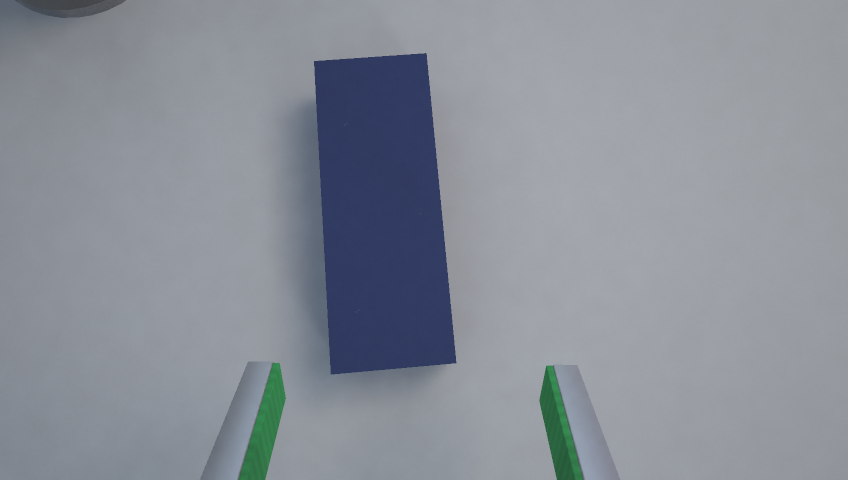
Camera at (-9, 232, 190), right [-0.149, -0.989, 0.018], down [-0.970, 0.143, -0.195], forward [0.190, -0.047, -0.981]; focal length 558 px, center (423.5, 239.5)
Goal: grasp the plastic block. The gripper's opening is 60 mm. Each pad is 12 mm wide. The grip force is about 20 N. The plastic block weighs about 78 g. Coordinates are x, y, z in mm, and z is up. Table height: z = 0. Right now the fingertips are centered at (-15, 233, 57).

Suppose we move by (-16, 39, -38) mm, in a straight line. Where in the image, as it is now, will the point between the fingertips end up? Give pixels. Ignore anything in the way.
(288, 452)

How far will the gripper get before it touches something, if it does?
All the way
